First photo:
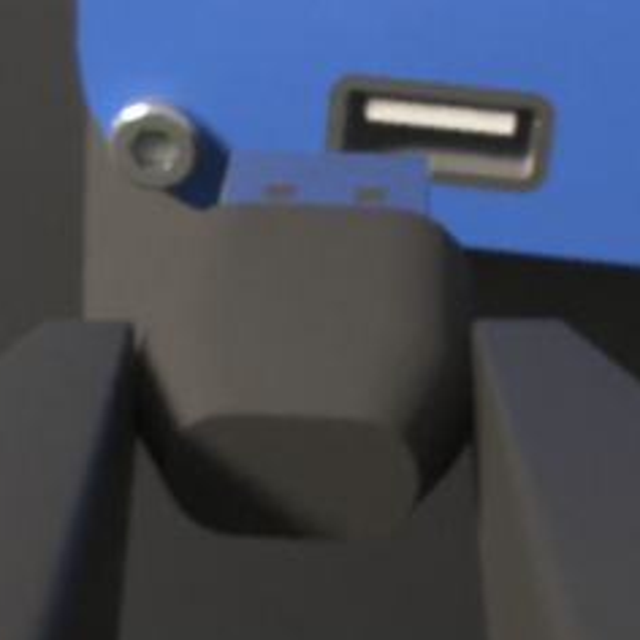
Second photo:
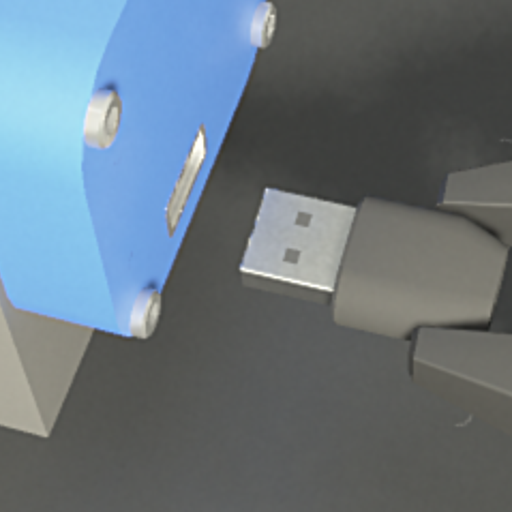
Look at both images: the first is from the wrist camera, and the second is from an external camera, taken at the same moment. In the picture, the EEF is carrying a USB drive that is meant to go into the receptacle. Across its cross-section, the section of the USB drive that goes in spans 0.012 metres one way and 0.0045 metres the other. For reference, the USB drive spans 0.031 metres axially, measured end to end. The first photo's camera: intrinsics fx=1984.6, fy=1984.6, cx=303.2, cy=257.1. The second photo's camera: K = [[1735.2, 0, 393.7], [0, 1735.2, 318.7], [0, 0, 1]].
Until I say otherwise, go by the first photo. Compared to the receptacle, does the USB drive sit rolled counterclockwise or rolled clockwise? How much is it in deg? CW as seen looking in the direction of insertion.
4 degrees counterclockwise
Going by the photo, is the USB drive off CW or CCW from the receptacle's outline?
It's off 4° CCW.
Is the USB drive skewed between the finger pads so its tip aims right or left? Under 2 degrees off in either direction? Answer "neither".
Right
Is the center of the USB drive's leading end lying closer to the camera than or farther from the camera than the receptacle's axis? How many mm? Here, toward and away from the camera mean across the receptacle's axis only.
0.7 mm closer
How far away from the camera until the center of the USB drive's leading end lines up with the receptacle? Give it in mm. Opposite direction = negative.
+0.7
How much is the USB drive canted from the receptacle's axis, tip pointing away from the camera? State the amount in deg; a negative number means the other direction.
0
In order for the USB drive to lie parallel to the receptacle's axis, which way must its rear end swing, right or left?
Left
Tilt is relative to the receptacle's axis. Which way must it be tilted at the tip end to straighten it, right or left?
right
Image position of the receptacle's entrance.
[438, 133]
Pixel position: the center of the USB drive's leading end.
[331, 184]
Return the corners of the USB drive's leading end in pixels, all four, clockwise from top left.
[232, 147], [431, 153], [429, 220], [233, 213]
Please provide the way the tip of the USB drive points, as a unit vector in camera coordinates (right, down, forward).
[0.07, -0.48, 0.88]
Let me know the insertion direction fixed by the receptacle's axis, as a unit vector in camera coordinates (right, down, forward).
[0.10, -0.47, 0.88]
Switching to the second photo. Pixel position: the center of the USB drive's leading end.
[254, 236]
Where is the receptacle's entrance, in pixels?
[186, 180]
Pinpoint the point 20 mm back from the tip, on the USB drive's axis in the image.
[410, 271]
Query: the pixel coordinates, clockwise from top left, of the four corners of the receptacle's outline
[201, 129], [204, 153], [172, 231], [168, 209]
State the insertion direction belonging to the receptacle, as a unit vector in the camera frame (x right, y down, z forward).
[-0.96, -0.24, 0.12]
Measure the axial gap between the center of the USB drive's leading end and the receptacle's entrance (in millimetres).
11.1
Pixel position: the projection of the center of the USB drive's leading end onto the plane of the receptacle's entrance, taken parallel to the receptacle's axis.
[169, 215]
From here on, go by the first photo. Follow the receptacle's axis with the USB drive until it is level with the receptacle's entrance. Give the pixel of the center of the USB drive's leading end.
[346, 110]
